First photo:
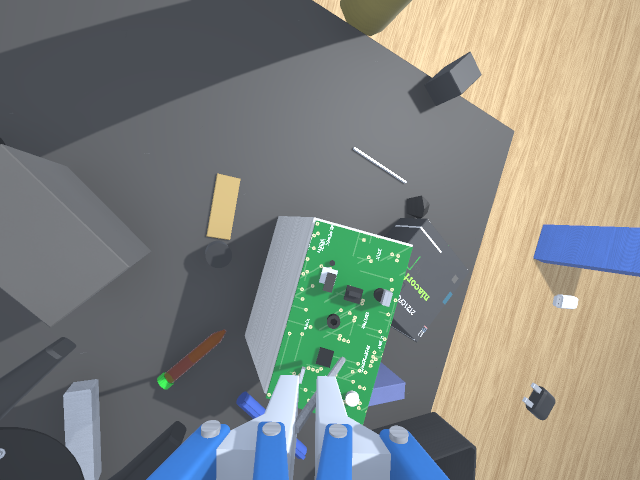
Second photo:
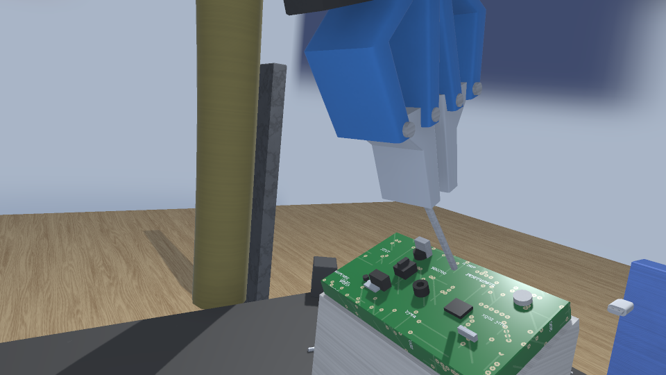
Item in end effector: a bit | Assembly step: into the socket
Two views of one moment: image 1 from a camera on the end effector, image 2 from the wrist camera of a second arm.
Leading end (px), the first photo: (342, 359)
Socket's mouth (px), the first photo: (333, 322)
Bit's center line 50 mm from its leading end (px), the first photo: (311, 404)
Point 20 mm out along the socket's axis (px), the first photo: (334, 332)
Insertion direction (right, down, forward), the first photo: [0.04, 0.02, 1.00]
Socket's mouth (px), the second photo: (420, 284)
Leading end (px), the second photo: (454, 268)
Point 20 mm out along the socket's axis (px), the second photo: (412, 247)
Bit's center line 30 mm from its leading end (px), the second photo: (433, 219)
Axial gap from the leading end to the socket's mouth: 9.6 mm
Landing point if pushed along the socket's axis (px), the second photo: (457, 286)
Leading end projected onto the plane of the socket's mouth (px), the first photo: (341, 352)
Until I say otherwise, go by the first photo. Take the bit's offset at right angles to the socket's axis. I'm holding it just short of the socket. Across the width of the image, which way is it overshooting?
To the right.
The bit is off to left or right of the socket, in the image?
Right
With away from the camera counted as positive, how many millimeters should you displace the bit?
-16.8 mm
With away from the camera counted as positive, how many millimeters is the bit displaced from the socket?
16.8 mm
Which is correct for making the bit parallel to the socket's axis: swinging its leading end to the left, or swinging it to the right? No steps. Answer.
Left
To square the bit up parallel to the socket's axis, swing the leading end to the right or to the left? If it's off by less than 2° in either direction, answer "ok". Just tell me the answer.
Left
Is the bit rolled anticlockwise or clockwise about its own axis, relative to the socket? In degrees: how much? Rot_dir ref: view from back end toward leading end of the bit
Unclear from this view: somewhere between 16.0° clockwise and 25.0° anticlockwise. A closer look or another angle would help.
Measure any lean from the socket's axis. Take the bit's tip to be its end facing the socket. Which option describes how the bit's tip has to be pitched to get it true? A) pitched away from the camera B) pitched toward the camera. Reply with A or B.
B
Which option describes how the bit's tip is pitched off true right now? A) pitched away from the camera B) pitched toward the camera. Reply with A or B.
A
